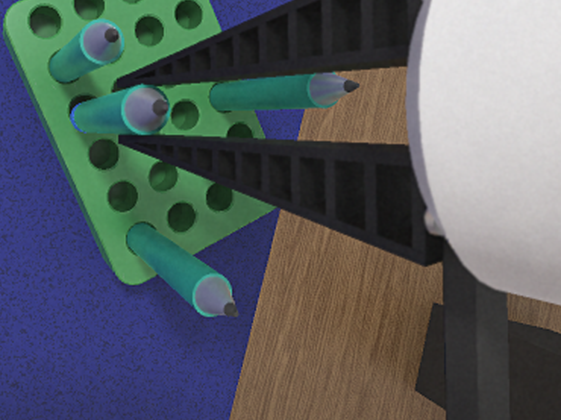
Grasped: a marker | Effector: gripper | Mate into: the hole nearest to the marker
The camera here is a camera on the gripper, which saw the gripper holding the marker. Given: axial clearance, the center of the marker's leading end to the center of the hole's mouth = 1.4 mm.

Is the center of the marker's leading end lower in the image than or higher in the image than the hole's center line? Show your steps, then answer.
Leading end at [85, 117], hole at [85, 110]
Gap along the axis ≈ 1.4 mm
Pushed straight in, it lands at [84, 117]
Its miss has a component of 6.5 px toward the bottom of the picture
Scale that way ≈ 1.88 px/mm
Offset = 6.5 / 1.88 = 3.5 mm
Answer: lower
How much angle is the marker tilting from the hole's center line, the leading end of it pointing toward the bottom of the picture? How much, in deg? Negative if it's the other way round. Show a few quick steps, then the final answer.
Leading end at [85, 117]
50 mm back along its center line: [103, 114]
If it were straight, that would be at [105, 117]
The difference has a component of 2.3 px toward the top of the picture
At about 2.29 px/mm, that's 2.3 / 2.29 = 1.0 mm
Its rear end leans asin(1.0 / 50) = 1° that way, so its leading end points toward the bottom of the picture
Answer: 1
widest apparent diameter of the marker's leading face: 27 px
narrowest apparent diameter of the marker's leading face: 26 px
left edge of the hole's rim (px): [69, 110]
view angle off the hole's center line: 10 deg
